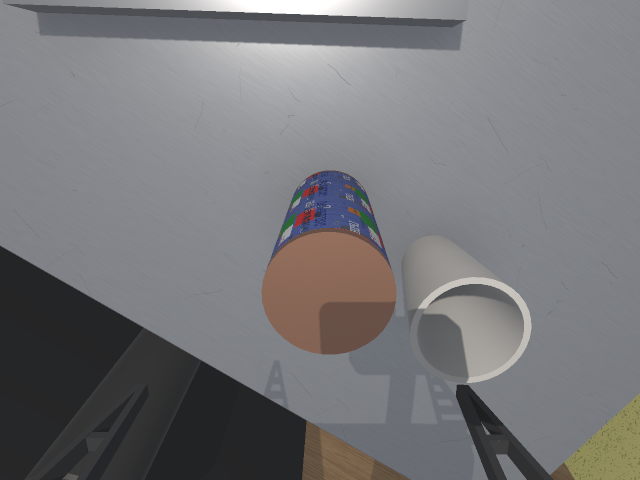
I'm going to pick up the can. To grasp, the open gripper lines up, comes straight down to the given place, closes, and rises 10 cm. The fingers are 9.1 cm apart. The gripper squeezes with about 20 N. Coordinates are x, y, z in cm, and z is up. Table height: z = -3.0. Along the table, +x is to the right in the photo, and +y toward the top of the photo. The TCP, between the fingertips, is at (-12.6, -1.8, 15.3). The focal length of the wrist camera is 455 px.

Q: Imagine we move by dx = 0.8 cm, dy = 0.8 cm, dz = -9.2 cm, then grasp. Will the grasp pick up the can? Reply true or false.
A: true

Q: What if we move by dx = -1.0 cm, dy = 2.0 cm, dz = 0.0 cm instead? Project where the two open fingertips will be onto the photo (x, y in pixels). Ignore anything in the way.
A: (104, 328) and (427, 328)

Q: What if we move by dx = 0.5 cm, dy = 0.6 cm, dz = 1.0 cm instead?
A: (148, 393) and (484, 394)

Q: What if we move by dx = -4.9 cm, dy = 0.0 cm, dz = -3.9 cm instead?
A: (60, 323) and (298, 323)

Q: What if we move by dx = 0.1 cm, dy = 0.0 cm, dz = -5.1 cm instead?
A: (198, 309) and (425, 309)

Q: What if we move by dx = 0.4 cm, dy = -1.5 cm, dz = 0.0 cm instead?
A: (168, 431) and (466, 433)

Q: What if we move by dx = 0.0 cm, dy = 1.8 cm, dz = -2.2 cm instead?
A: (166, 300) and (443, 299)

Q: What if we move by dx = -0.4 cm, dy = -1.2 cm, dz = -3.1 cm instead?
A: (173, 365) and (420, 365)
